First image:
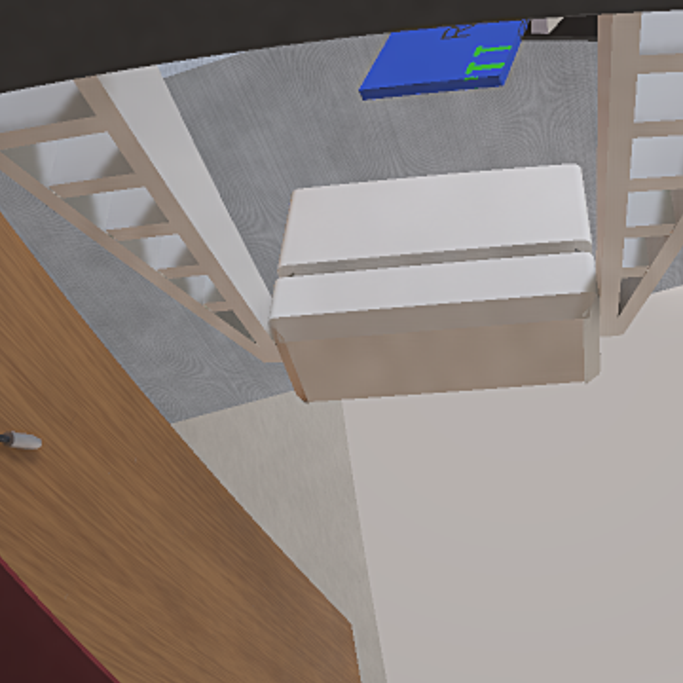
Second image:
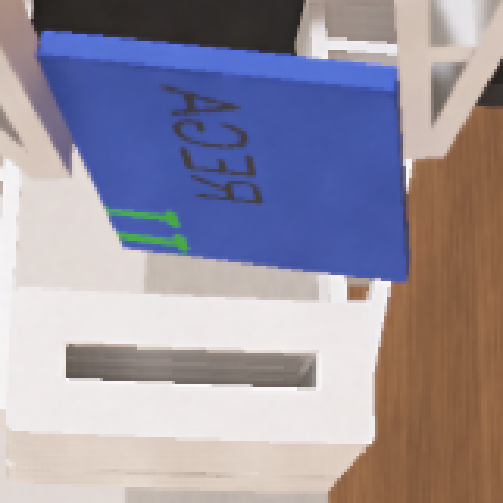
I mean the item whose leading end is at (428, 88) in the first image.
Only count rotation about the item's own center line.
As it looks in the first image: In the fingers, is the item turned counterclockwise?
yes
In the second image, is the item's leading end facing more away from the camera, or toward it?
away
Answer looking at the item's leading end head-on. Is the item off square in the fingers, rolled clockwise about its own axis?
no
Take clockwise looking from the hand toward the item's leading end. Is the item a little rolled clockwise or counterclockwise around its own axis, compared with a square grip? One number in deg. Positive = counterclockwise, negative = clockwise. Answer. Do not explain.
-11
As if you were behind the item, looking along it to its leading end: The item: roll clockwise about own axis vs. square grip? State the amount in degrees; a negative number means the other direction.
+11
